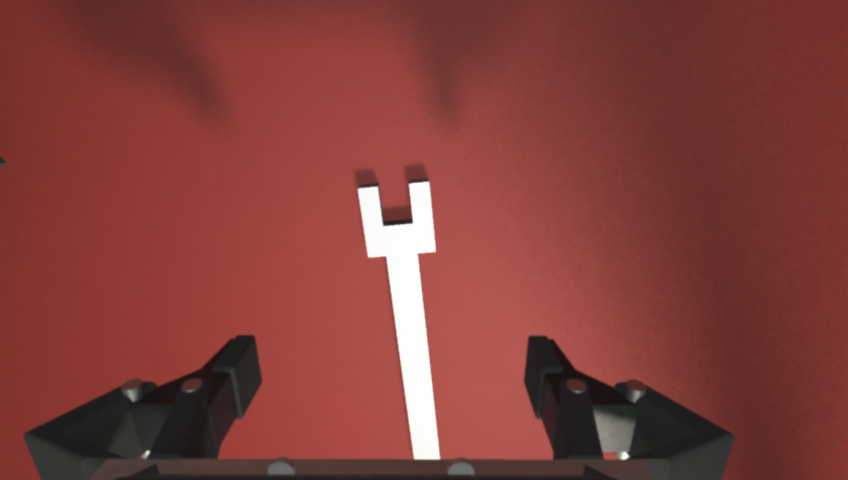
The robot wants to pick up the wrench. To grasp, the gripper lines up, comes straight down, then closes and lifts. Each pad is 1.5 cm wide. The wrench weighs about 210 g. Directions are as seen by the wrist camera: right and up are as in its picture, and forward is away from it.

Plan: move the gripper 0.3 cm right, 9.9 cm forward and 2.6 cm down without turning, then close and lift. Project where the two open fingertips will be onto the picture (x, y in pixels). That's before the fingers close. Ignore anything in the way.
(335, 355) and (488, 356)

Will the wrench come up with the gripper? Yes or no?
Yes
